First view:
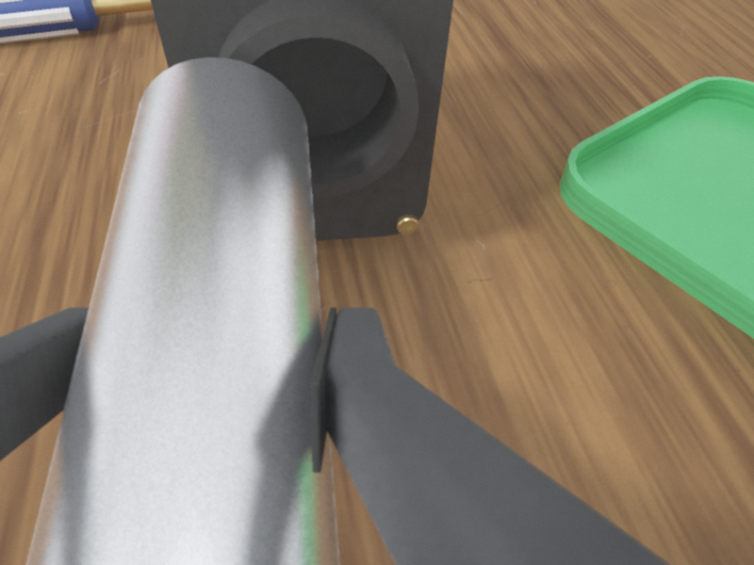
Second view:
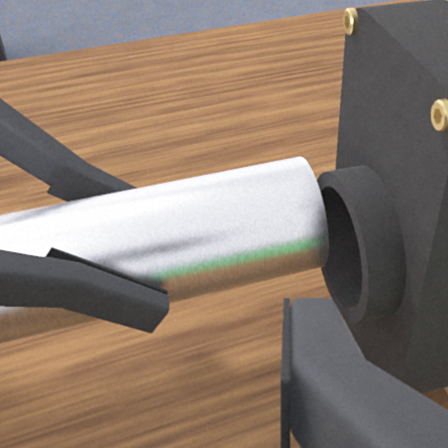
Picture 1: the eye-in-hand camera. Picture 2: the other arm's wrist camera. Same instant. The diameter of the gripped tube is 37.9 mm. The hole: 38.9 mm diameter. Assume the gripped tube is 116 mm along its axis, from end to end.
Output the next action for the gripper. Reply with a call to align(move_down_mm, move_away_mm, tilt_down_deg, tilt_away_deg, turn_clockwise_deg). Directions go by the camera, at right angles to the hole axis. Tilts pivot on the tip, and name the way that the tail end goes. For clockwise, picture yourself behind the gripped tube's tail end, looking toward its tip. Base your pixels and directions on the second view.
align(13.0, -17.2, -1, -1, 0)
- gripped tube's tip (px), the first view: (225, 134)
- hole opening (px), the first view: (317, 119)
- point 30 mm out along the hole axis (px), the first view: (325, 204)
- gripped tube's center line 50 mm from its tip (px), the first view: (211, 308)
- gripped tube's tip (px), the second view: (309, 212)
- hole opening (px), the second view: (337, 248)
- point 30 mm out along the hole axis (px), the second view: (244, 267)
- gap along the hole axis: 1.9 mm
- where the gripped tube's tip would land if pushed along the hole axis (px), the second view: (314, 211)
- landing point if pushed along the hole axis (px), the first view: (225, 129)
